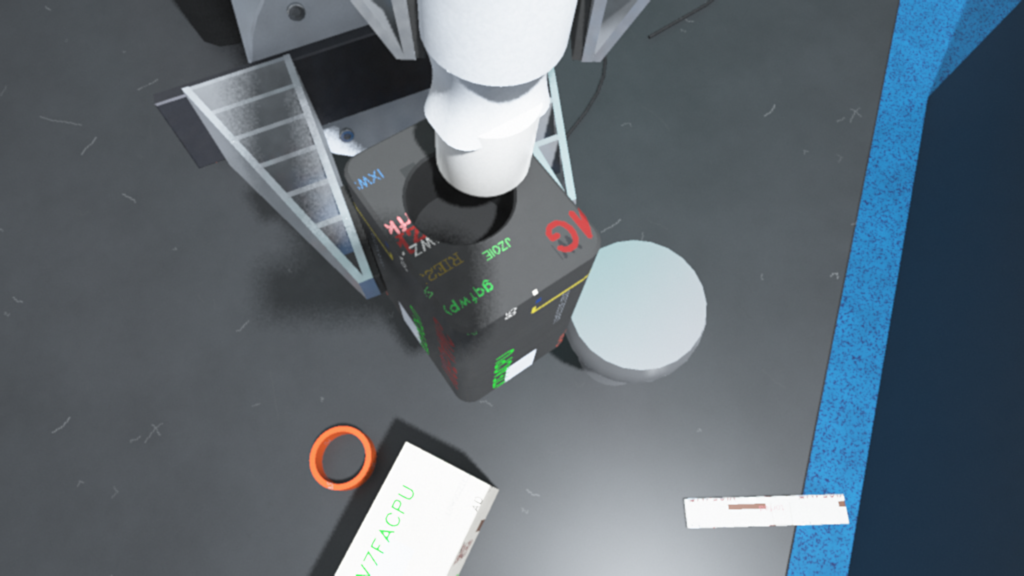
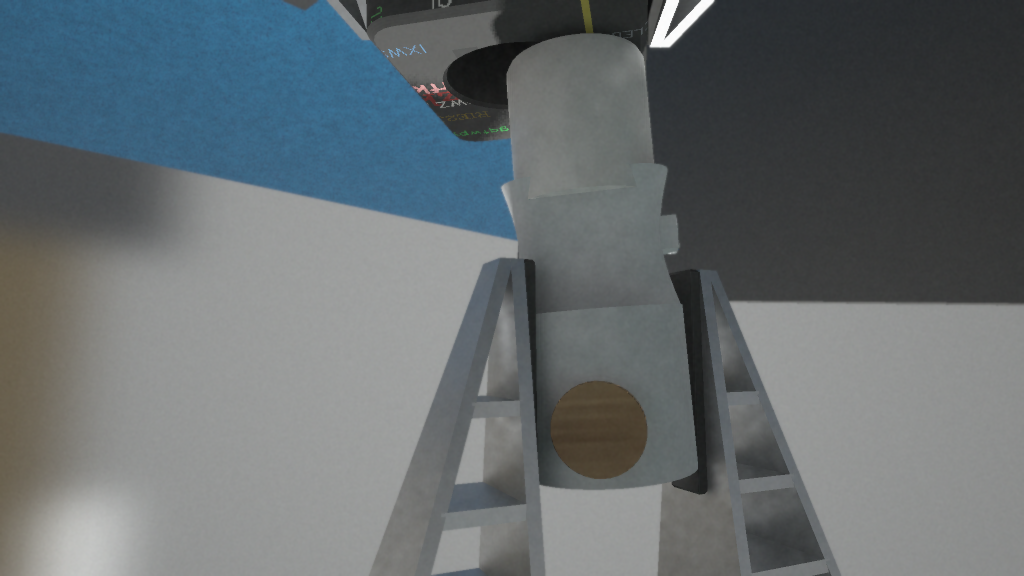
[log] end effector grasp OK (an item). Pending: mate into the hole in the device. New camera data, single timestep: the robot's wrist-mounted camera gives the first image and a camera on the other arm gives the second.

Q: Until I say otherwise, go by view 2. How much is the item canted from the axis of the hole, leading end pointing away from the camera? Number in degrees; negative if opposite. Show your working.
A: Leading end at (573, 65)
50 mm back along its center line: (602, 400)
If it were straight, that would be at (590, 401)
The difference has a component of 0.5 px farther from the camera
At about 0.74 px/mm, that's 0.5 / 0.74 = 0.7 mm
Its tail end leans asin(0.7 / 50) = 1° that way, so its leading end points closer to the camera
Answer: -1
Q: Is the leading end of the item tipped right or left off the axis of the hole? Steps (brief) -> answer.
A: Leading end at (573, 65)
50 mm back along its center line: (602, 400)
If it were straight, that would be at (590, 401)
The difference has a component of 11.9 px right
At about 7.02 px/mm, that's 11.9 / 7.02 = 1.7 mm
Its tail end leans asin(1.7 / 50) = 2° that way, so its leading end points left
Answer: Left
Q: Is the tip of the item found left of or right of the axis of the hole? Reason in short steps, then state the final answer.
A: Leading end at (573, 65), hole at (520, 79)
Gap along the axis ≈ 0.9 mm
Pushed straight in, it lands at (573, 60)
Its miss has a component of 54.3 px right
Scale that way ≈ 6.44 px/mm
Offset = 54.3 / 6.44 = 8.4 mm
Answer: Right
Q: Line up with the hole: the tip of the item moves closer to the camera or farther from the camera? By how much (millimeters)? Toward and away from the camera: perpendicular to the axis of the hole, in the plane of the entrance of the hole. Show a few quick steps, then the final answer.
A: View 2: leading end at (573, 65), hole at (520, 79)
View 1: leading end at (483, 158), hole at (460, 194)
Let g be the gap along the axis, d the offset away from view 2's camera, and s the offset to the right in view 2
s ≈ 8.4 mm
In view 2 it looks -1.6 mm out along the axis: 0.91 g + 0.41 d - 0.02 s = -1.6
In view 1 it looks 7.7 mm out along the axis: 0.52 g - 0.78 d + 0.35 s = 7.7
Solving: g = 0.9 mm, d = -5.5 mm
Answer: Farther, 5.5 mm
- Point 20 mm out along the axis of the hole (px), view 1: (457, 137)
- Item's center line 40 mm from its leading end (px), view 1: (495, 13)
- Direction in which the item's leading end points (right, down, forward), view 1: [-0.09, 0.39, 0.91]
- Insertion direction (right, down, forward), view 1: [-0.06, 0.39, 0.92]
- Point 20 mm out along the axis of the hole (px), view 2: (525, 201)
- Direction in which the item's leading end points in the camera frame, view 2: [-0.07, -0.99, 0.09]
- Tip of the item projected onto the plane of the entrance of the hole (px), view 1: (483, 160)
